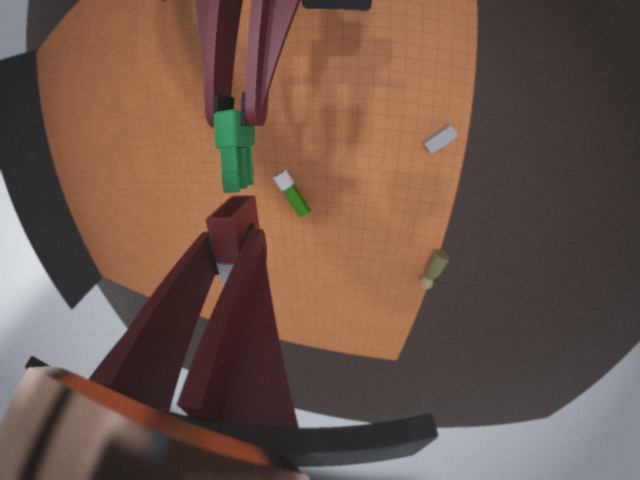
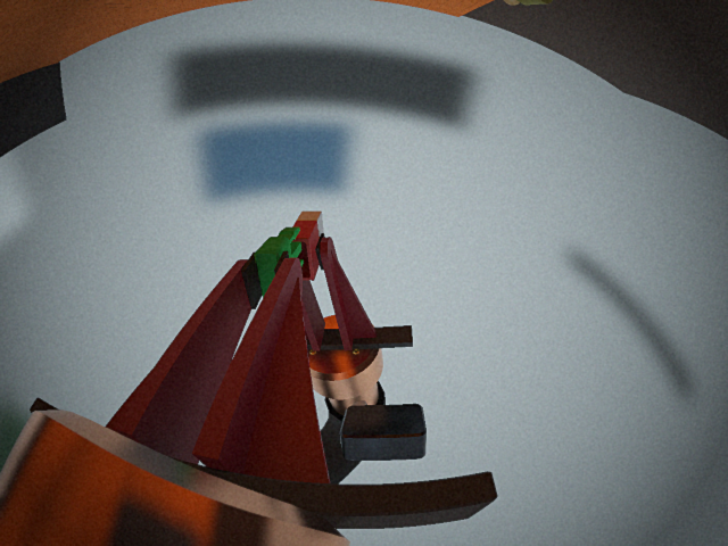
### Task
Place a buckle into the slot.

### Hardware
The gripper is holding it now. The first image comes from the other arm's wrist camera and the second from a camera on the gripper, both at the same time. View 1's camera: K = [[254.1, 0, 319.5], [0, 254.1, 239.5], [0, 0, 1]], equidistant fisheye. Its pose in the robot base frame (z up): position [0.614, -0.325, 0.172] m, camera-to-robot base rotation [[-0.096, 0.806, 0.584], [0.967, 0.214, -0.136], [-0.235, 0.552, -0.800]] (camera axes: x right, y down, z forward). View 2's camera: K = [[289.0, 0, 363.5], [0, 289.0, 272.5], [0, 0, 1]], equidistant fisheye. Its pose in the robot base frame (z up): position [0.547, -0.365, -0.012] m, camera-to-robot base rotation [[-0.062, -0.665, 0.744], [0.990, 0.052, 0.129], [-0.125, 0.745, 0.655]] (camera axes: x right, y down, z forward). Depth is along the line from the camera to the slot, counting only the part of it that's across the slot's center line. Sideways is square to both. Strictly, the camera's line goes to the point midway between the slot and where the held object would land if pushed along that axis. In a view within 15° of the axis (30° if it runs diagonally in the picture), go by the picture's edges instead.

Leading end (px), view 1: [239, 188]
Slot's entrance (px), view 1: [231, 206]
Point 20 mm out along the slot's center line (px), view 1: [225, 161]
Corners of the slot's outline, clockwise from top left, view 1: [210, 217], [233, 196], [250, 196], [230, 217]
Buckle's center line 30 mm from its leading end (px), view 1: [235, 125]
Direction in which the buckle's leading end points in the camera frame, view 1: [0.01, 0.93, 0.37]
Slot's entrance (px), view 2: [300, 260]
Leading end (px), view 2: [294, 245]
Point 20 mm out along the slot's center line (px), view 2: [290, 283]
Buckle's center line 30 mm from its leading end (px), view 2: [274, 273]
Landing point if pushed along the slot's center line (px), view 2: [296, 241]
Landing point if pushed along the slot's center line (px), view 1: [240, 196]

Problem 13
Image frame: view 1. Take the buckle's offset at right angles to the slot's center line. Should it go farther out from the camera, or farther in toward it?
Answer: Farther in toward the camera, 11 mm.

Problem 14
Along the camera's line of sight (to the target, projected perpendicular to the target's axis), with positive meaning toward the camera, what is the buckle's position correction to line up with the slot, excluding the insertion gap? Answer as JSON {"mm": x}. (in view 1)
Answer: {"mm": 11}

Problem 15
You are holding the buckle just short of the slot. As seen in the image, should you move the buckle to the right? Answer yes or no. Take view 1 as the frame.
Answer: No

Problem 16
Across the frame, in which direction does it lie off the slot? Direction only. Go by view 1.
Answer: right

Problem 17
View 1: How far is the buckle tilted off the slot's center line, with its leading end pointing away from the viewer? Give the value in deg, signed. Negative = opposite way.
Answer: -7

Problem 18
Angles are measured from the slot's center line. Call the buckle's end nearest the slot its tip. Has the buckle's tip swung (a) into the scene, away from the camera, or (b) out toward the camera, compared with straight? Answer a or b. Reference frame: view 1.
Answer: b

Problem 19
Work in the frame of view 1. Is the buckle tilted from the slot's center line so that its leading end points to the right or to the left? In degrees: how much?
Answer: Left, 3°

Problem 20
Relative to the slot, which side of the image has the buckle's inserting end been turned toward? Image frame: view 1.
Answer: Left

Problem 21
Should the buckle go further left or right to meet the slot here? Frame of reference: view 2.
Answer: right

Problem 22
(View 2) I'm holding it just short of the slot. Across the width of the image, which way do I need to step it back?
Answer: To the right.

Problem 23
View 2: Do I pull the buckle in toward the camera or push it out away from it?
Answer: Push it out away from the camera, 10 mm.

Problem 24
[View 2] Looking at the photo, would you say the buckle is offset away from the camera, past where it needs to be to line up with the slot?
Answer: No
